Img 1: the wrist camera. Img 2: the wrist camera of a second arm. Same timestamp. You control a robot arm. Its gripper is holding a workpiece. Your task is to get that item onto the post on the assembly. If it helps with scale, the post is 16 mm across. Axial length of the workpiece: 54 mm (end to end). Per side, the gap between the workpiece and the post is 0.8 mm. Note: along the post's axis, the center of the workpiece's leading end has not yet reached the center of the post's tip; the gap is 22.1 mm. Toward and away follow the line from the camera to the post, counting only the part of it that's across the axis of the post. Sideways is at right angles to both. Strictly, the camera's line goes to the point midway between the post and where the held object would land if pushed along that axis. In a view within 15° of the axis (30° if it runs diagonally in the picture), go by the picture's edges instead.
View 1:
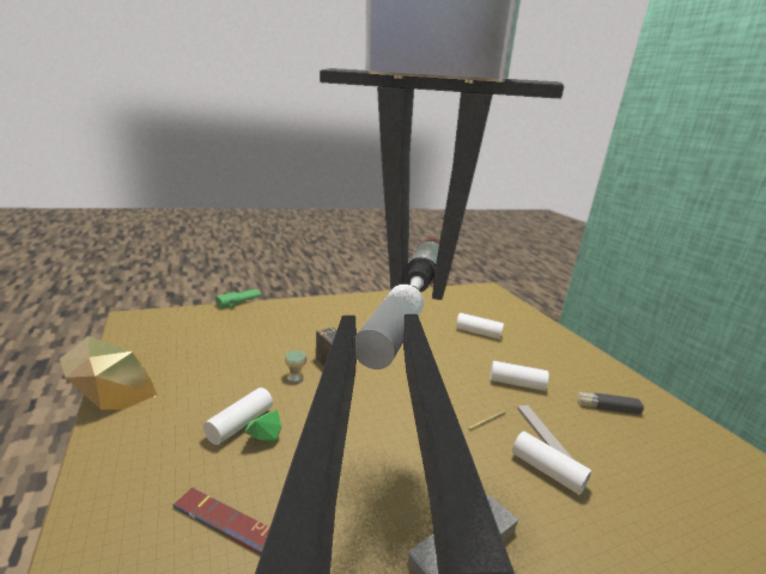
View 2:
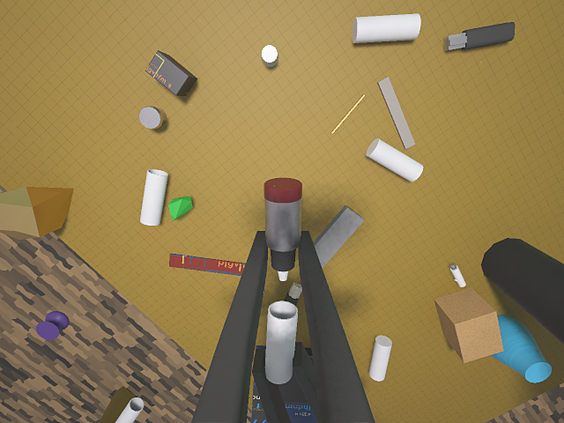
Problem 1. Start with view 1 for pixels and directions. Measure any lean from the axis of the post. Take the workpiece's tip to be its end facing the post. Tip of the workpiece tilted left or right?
Right
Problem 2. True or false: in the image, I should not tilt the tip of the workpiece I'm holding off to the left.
False
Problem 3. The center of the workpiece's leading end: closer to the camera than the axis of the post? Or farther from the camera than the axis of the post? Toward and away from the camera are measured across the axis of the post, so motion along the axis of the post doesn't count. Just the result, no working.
closer
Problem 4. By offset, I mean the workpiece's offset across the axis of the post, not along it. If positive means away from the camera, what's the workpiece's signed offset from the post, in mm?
-3.0 mm
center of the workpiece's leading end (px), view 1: [406, 301]
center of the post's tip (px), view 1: [414, 289]
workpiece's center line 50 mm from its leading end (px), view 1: [375, 345]
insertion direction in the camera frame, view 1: [0.26, -0.43, 0.86]
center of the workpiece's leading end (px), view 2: [283, 310]
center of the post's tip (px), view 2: [283, 278]
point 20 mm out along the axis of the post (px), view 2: [283, 304]
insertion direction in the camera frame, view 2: [0.00, -0.91, -0.41]
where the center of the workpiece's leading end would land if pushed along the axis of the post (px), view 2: [283, 281]
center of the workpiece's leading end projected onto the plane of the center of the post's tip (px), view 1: [414, 284]
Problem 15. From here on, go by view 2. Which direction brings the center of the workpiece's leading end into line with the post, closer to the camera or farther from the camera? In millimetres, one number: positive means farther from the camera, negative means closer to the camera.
+3.2
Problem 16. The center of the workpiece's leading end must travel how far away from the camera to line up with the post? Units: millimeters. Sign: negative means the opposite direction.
+3.2
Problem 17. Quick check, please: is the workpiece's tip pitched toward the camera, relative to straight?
No
